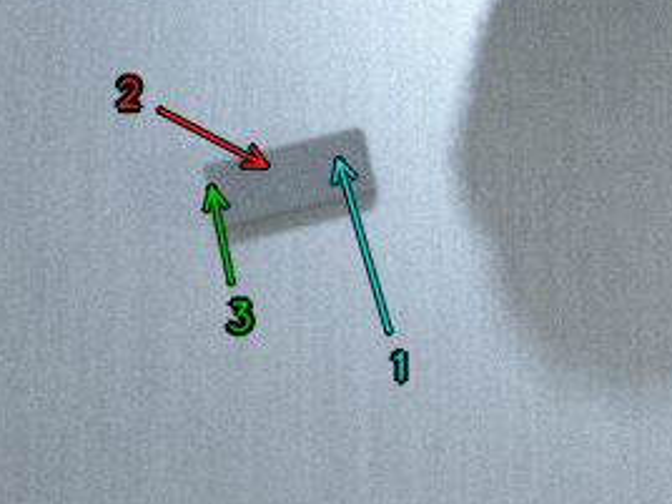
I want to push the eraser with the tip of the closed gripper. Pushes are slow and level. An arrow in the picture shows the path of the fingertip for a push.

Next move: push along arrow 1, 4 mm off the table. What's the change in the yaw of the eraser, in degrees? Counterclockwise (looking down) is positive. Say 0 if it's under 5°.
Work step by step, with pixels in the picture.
The push goes from [389, 332] to [338, 160].
In the picture, it goes mostly up.
The center of mass is at [291, 179].
The push's line passes right of the center of mass.
Pushing up, right of the center of mass, turns it counterclockwise.
Answer: 37
